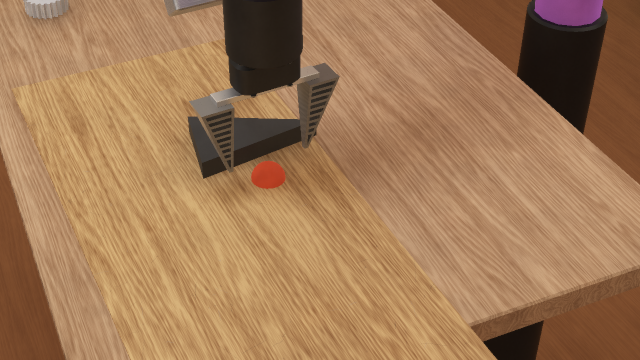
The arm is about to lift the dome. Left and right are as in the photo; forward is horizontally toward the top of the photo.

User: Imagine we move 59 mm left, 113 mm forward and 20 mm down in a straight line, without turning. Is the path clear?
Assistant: No
